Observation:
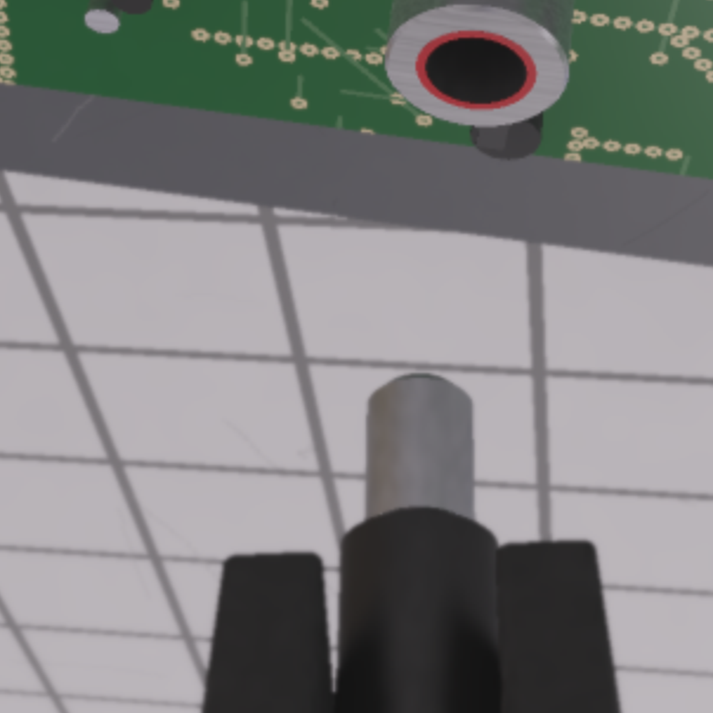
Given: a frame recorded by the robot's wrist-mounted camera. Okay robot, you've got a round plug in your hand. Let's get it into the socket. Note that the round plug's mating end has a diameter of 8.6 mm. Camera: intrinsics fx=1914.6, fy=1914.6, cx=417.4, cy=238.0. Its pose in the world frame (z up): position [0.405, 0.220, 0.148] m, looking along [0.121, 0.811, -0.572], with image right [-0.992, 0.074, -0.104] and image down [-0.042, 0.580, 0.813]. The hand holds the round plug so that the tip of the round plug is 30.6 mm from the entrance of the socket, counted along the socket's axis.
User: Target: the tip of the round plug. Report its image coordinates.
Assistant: (420, 392)
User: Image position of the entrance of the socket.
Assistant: (476, 70)
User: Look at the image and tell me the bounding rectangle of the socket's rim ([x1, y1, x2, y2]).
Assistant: [425, 36, 527, 103]
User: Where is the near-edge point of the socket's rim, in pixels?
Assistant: (480, 37)
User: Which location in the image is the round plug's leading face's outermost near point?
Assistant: (422, 372)
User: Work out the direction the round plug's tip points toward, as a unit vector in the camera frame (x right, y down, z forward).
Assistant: [0.00, -0.80, 0.60]
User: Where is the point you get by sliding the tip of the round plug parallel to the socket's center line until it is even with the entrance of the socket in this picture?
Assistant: (455, 100)
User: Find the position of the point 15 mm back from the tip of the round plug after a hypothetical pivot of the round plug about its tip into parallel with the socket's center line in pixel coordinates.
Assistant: (399, 561)
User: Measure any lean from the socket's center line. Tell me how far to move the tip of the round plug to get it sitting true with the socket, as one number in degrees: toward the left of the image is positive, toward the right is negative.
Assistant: -6°
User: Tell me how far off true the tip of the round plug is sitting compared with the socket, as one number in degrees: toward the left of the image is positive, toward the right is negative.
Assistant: 6°
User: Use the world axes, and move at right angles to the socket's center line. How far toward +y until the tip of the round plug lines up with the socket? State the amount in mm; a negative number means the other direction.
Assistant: -4.1
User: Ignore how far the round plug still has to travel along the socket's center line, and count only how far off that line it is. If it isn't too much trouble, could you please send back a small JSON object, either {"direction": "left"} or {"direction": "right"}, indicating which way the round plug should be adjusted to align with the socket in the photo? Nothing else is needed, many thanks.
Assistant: {"direction": "right"}
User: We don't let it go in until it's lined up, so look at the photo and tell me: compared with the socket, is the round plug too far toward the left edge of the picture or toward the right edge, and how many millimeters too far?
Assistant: Toward the left edge, 1.5 mm
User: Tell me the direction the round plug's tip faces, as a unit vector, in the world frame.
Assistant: [0.10, 0.02, -0.99]
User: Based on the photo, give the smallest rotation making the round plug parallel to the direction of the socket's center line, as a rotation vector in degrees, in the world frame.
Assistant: [-1, 6, 0]
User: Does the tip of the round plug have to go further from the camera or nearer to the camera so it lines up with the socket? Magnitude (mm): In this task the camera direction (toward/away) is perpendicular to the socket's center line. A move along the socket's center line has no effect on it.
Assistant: 4.4 mm nearer
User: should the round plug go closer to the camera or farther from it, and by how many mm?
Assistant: closer to the camera, 4.4 mm
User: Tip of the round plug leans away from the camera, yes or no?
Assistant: Yes
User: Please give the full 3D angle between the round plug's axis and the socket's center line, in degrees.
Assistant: 6
